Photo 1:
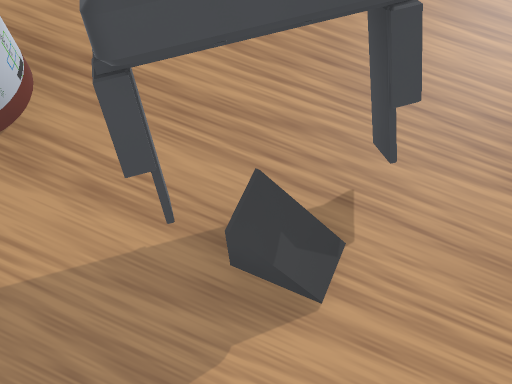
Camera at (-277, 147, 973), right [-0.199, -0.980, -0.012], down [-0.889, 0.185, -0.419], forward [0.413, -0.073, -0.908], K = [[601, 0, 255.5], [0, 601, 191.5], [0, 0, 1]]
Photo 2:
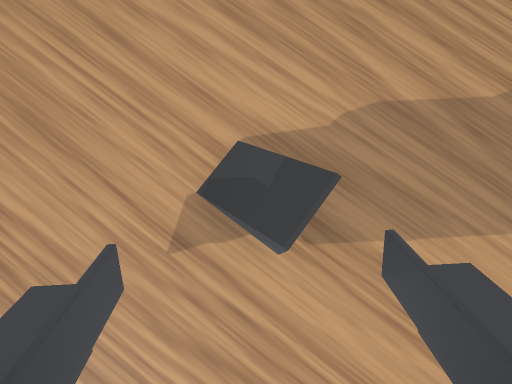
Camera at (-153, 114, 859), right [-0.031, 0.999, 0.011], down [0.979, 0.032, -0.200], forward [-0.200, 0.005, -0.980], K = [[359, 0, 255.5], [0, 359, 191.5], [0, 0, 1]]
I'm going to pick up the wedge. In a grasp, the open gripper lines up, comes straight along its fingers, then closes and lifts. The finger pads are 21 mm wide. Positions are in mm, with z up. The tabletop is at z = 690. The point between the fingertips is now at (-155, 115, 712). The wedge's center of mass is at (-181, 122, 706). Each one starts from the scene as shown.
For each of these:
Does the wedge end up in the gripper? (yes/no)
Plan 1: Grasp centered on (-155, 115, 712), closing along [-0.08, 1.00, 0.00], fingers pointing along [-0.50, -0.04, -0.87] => no
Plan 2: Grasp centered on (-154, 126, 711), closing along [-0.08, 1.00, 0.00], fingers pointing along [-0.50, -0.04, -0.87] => no
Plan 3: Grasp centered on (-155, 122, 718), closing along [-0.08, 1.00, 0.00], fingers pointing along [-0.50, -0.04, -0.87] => no
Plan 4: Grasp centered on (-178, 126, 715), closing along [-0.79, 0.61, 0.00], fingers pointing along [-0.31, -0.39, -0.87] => yes
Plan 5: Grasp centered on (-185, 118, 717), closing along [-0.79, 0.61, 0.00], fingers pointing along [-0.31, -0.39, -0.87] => yes
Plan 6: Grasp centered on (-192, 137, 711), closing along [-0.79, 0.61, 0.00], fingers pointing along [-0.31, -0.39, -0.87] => yes
